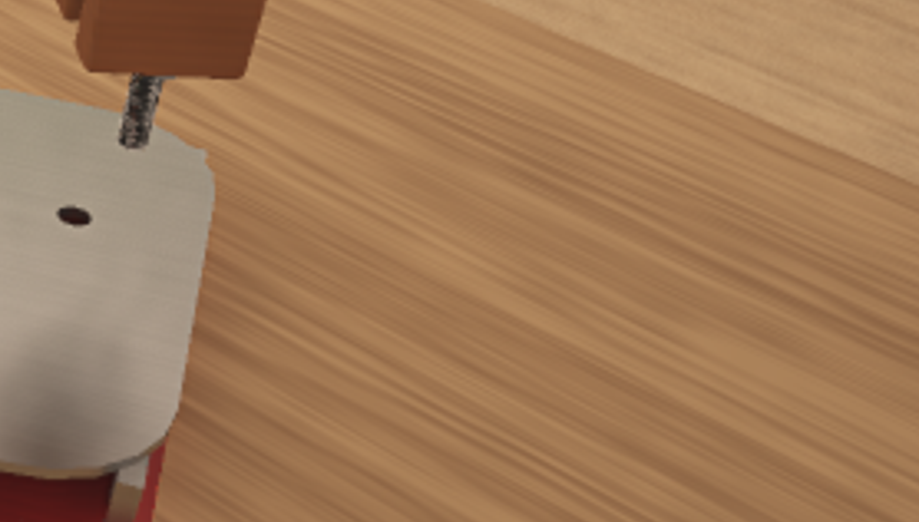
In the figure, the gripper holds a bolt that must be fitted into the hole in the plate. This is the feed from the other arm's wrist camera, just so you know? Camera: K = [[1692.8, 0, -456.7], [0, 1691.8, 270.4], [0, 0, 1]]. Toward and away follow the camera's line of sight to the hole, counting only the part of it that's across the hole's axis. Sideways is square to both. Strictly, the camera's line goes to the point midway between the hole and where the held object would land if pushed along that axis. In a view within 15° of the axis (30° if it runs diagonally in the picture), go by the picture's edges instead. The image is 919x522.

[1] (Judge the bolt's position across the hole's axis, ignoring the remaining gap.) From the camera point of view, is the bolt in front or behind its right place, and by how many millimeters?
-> In front, 4.7 mm

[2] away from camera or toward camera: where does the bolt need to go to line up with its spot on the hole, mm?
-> away from camera, 4.7 mm

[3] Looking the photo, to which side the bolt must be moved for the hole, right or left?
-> Left

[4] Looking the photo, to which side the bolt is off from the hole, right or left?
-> Right

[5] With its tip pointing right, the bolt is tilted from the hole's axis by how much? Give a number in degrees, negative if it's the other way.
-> 0.6

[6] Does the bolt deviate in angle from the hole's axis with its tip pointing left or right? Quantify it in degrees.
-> 0.6 degrees right
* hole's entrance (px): [74, 216]
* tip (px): [132, 142]
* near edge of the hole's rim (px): [71, 225]
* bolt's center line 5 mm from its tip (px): [139, 111]
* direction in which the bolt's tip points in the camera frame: [0.04, 0.74, 0.67]
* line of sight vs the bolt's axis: 53.9 degrees
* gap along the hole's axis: 15.8 mm
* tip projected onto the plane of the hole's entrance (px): [106, 242]
